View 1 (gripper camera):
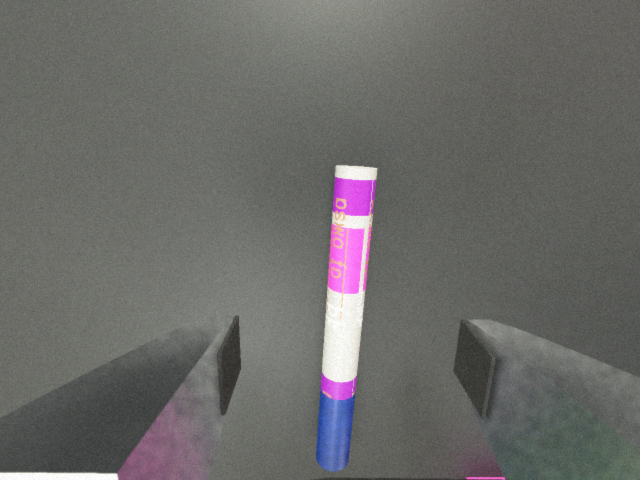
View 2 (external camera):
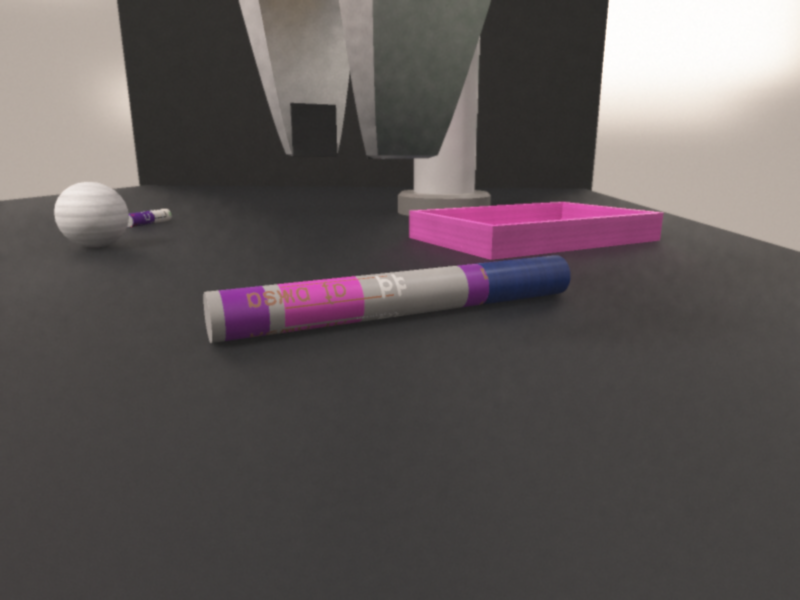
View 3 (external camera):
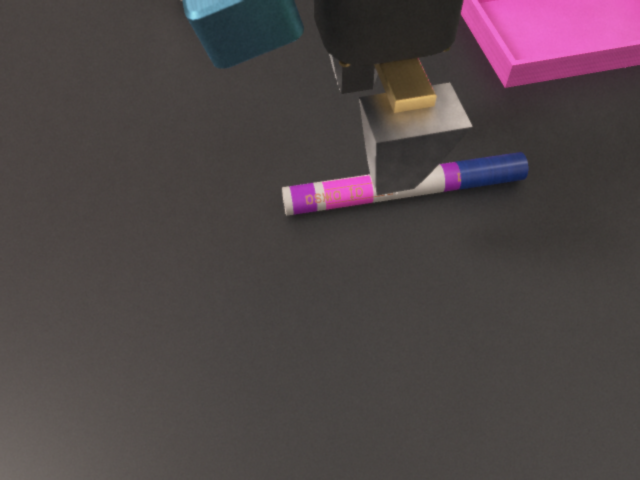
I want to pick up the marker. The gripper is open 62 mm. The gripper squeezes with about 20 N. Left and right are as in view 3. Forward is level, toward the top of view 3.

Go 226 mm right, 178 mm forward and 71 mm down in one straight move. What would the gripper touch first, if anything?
The tray
